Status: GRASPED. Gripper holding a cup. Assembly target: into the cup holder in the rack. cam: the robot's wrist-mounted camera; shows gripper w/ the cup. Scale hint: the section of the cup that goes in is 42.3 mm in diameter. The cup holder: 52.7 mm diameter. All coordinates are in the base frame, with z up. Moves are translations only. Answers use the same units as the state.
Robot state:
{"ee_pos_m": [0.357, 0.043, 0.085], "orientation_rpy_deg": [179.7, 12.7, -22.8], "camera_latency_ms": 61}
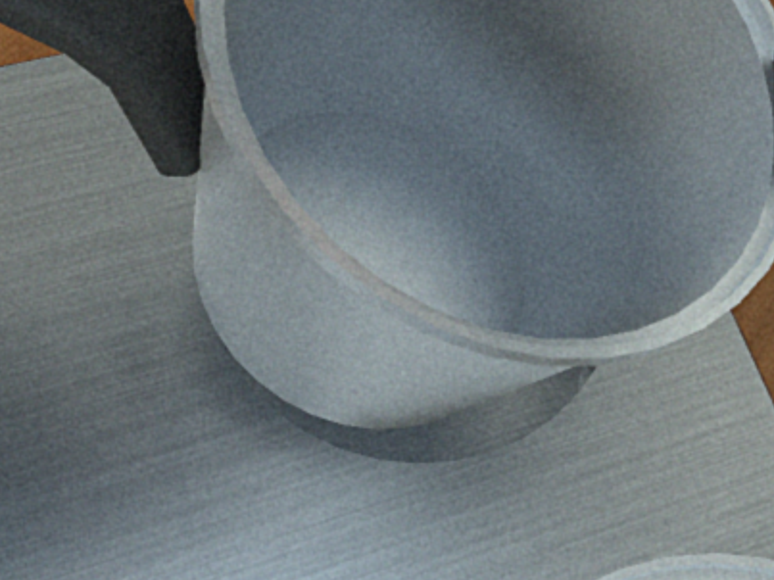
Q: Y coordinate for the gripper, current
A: 0.043
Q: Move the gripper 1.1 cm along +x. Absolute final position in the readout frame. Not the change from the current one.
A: [0.368, 0.043, 0.085]
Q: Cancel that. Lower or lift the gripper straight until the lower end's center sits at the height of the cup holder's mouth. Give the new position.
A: [0.357, 0.043, 0.078]
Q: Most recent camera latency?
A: 61 ms
